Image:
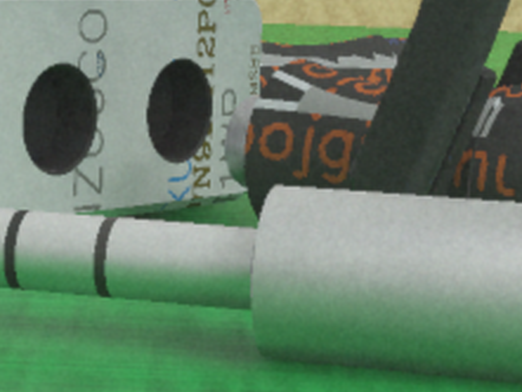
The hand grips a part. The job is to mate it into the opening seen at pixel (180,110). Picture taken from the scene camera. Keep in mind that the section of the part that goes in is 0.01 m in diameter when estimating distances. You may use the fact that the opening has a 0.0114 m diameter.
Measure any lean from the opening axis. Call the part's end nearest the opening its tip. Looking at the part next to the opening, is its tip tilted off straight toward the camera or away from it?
Its tip is tilted off toward the camera.
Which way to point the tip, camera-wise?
Away from the camera.
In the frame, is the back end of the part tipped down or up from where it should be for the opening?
down
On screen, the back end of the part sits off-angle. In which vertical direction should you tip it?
Up
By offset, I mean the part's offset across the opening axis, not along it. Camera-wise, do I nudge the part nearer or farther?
farther
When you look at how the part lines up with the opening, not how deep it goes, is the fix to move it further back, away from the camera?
Yes
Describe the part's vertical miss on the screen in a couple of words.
Too far down
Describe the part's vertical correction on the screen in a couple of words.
Move it up
